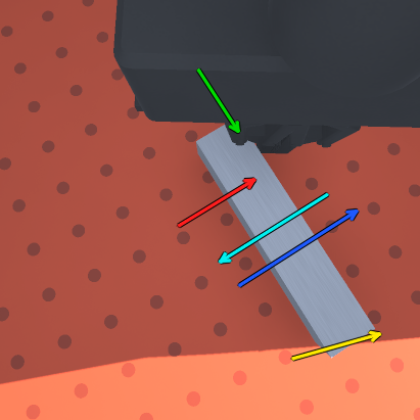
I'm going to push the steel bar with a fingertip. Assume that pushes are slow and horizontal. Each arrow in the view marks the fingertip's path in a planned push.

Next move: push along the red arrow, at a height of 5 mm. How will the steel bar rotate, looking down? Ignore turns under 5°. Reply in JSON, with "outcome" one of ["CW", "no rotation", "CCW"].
{"outcome": "CW"}
